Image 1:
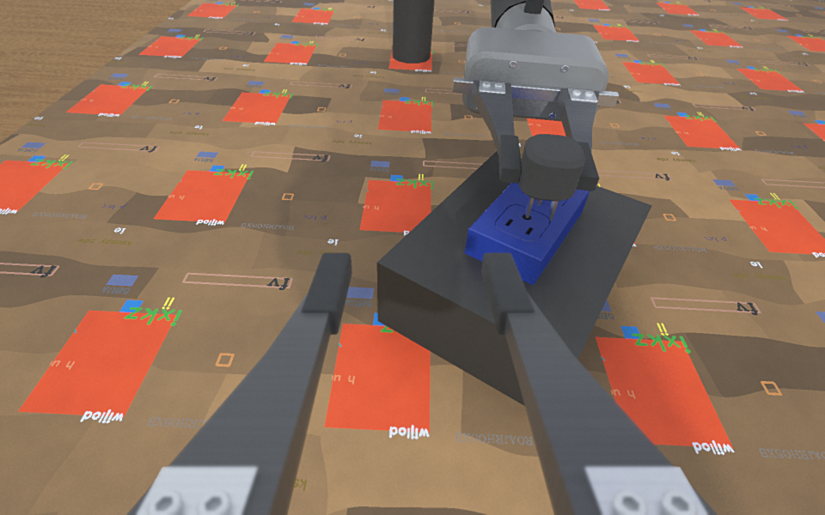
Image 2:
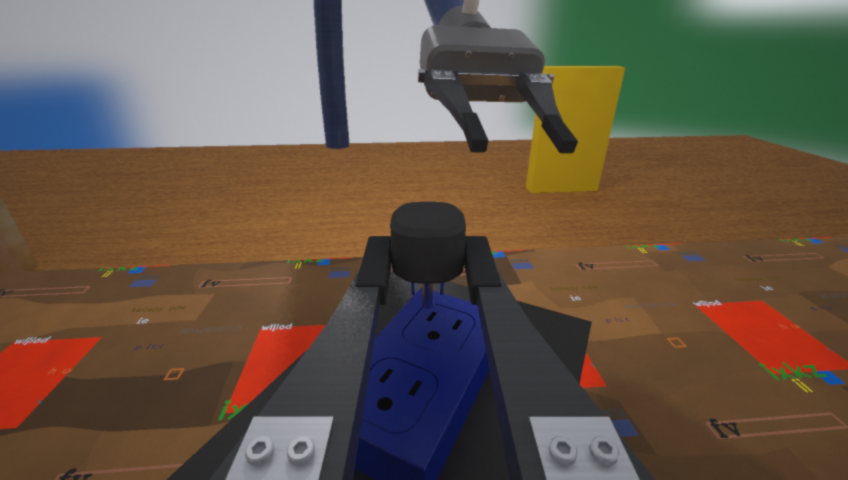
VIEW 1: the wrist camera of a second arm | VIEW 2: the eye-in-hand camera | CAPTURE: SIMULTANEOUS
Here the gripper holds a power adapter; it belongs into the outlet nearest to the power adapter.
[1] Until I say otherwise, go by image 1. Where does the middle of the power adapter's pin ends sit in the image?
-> (537,210)
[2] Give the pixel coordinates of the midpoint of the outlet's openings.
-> (522,222)
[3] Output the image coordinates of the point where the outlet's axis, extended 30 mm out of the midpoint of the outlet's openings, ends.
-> (534,179)
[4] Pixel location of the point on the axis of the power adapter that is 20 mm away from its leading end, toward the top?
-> (546,180)
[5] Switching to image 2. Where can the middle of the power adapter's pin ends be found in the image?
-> (427,298)
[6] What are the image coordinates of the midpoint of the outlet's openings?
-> (439,327)
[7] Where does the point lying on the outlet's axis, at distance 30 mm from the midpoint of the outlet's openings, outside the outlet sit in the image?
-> (440,270)
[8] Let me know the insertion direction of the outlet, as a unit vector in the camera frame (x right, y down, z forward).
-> [0.00, 0.88, 0.47]
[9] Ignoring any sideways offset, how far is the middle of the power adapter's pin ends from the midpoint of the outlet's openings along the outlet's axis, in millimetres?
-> 12.8 mm
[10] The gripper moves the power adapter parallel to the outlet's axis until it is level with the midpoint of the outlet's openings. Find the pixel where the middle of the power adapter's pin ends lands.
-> (427,320)
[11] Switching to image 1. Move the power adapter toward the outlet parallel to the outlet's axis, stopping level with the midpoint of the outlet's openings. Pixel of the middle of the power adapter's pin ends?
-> (532,227)
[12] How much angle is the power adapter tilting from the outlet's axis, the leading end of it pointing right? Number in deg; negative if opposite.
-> 0
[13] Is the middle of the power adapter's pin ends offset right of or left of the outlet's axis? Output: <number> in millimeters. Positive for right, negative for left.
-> +6.2
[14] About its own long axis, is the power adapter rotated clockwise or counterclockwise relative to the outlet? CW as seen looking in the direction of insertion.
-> counterclockwise
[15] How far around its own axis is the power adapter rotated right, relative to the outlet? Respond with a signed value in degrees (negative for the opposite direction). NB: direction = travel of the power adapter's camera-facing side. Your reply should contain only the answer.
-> +27
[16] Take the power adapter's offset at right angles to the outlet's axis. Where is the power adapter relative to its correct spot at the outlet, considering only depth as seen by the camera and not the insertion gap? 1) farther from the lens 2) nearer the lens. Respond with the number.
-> 2
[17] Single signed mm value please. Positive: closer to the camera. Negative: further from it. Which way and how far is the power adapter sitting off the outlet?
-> 3.0
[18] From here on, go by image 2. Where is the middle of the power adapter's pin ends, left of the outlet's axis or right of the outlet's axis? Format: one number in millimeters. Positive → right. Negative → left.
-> -5.5
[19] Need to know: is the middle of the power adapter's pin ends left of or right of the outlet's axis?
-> left
